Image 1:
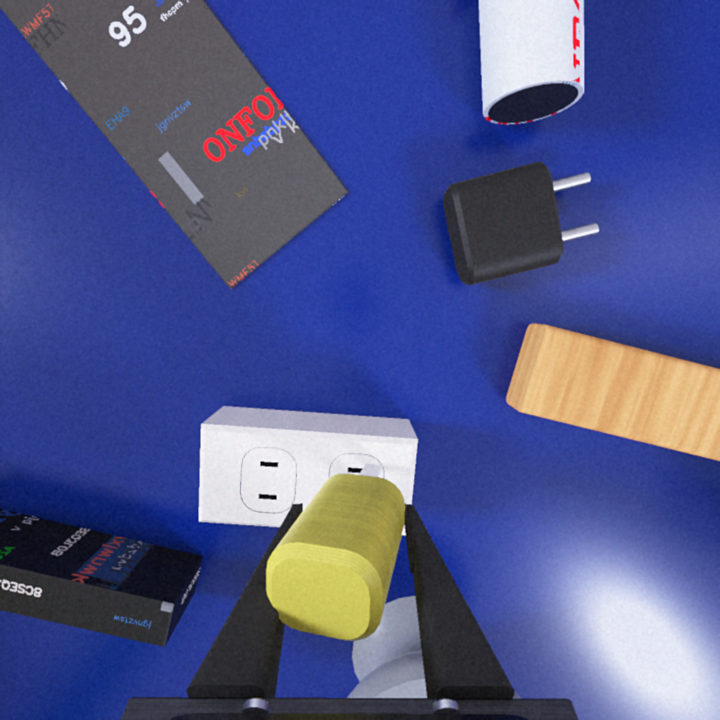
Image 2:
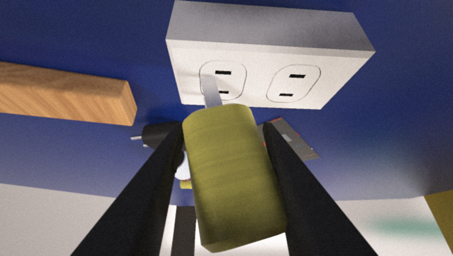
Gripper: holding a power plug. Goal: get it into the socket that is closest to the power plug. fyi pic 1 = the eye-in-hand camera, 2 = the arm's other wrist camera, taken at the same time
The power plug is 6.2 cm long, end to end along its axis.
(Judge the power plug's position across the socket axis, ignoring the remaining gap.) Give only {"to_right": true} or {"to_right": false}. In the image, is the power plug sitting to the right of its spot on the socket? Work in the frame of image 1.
{"to_right": true}

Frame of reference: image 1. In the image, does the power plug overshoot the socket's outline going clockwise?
No.

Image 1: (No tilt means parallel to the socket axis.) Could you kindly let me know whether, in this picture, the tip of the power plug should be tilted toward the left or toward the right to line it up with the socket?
The tip should be tilted toward the left.

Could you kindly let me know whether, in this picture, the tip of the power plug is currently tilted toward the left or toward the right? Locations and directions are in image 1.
The tip is tilted toward the right.

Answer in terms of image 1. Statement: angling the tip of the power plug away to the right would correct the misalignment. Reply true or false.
false

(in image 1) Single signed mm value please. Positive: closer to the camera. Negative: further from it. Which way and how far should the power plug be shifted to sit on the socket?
-1.7

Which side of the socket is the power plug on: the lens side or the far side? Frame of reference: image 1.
the lens side
